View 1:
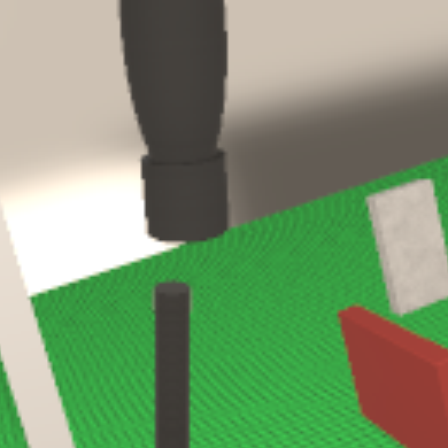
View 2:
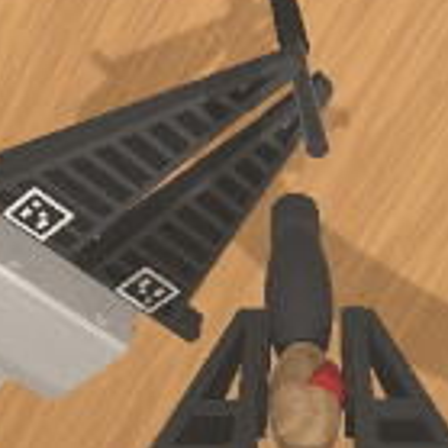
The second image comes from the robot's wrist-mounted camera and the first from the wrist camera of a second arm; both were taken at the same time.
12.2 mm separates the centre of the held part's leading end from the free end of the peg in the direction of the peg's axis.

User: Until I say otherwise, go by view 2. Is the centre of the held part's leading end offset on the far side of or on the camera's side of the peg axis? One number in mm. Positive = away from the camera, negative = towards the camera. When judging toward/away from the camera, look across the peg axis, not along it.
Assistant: 7.8
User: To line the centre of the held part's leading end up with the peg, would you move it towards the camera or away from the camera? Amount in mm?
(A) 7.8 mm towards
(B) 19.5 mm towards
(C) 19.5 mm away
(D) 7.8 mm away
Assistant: A
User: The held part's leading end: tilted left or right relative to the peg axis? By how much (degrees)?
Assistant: Right, 3.2°
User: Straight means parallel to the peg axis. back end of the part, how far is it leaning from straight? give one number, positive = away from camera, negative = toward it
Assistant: -3.0°
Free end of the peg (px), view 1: (172, 287)
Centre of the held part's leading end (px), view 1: (188, 230)
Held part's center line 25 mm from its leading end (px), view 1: (174, 41)
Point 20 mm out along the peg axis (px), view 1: (172, 157)
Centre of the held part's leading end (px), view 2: (294, 212)
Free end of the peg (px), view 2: (317, 148)
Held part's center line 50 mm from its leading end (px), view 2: (303, 388)
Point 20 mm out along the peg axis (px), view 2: (329, 198)
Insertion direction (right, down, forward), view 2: [-0.12, -0.42, 0.90]
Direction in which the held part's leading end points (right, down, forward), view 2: [-0.05, -0.38, 0.92]
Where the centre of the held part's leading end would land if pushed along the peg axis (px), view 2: (289, 181)
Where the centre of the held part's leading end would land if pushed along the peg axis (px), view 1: (187, 316)
